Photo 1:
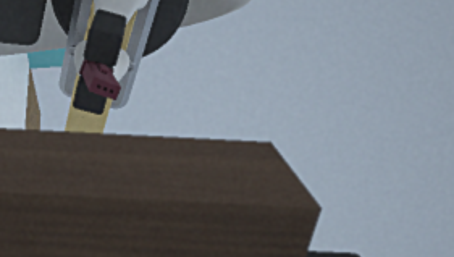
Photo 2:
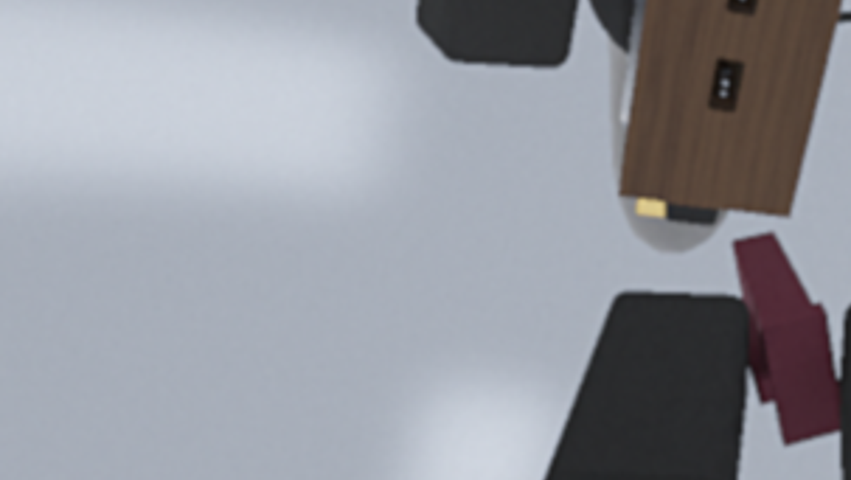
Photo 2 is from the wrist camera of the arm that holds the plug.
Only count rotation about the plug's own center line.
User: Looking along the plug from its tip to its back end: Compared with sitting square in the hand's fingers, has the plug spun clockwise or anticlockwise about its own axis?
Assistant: clockwise

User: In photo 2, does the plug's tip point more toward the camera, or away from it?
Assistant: away

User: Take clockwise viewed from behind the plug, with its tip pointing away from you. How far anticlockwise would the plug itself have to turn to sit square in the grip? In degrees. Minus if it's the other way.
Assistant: -11

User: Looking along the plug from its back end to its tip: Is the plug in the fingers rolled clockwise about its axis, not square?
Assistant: no

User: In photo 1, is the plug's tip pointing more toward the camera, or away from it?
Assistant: toward

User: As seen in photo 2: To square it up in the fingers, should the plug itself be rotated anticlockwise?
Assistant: no
